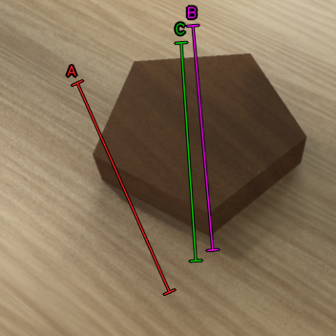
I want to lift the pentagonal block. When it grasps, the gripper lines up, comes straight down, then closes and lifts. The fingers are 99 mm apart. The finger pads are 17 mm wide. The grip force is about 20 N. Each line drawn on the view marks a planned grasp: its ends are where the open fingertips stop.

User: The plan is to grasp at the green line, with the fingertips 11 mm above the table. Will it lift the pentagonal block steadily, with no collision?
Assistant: Yes
